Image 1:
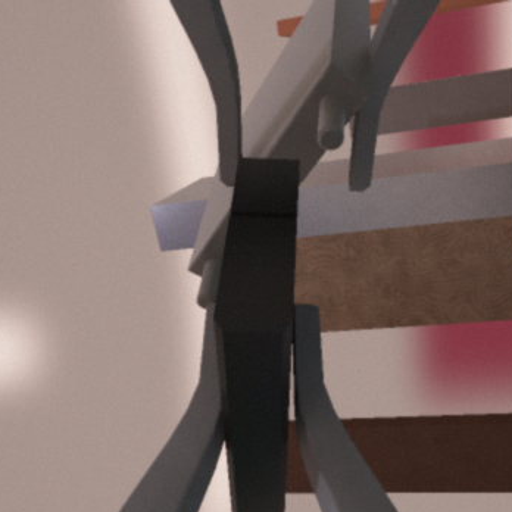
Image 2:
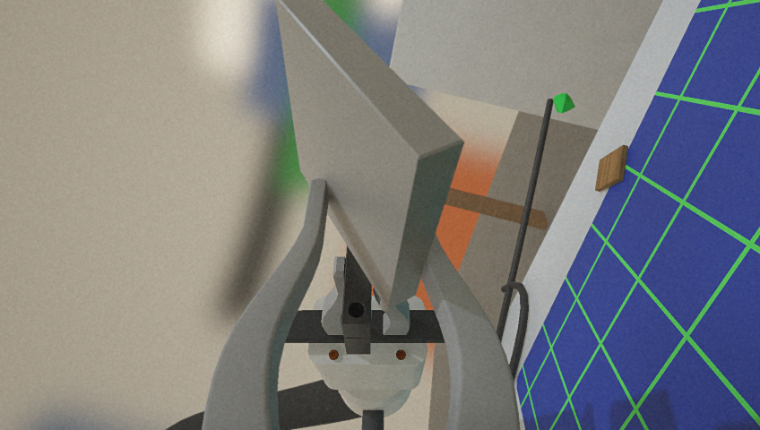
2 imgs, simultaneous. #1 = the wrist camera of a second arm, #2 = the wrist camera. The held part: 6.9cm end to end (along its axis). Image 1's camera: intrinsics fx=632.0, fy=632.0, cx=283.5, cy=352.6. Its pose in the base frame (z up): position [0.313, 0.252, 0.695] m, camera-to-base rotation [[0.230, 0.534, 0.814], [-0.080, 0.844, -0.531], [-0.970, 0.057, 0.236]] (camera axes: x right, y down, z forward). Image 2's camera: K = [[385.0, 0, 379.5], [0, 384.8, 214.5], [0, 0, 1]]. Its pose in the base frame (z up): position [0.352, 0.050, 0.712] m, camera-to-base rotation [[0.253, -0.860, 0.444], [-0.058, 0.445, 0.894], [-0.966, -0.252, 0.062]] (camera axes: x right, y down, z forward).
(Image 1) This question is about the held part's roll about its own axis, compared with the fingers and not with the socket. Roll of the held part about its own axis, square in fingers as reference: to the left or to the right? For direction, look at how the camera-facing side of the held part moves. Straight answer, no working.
right
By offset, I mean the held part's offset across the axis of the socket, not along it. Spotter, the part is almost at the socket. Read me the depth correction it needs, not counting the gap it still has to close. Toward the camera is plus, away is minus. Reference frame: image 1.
-5.5 mm
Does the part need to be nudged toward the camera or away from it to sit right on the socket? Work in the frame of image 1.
Away from it
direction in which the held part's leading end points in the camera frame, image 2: [-0.07, 0.60, 0.80]
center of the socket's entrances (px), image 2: [359, 249]
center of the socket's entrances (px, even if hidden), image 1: [269, 289]
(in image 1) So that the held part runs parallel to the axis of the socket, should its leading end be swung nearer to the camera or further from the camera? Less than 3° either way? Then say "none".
none
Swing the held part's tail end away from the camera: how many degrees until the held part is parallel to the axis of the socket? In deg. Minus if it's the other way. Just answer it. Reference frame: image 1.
-1
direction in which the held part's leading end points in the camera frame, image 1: [-0.08, 0.73, -0.68]
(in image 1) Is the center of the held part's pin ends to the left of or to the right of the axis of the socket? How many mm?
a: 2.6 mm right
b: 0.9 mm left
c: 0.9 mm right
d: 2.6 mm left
d
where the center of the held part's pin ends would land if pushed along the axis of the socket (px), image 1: [257, 265]
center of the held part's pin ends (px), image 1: [260, 232]
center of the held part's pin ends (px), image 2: [351, 249]
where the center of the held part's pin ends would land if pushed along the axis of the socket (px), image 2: [352, 262]
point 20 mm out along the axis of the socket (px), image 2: [358, 217]
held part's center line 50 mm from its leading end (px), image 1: [282, 107]
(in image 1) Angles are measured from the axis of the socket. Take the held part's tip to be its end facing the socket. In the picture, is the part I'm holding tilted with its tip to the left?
Yes
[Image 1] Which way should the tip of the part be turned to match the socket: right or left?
Right
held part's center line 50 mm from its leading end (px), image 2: [352, 133]
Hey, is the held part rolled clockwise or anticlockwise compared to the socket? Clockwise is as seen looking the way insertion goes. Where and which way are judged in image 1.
anticlockwise
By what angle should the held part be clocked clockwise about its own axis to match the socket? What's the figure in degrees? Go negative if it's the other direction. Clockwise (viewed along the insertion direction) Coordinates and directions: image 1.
31
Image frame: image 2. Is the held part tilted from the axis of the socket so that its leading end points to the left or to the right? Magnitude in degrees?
left, 3°
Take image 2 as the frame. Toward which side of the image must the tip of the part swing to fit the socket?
Right
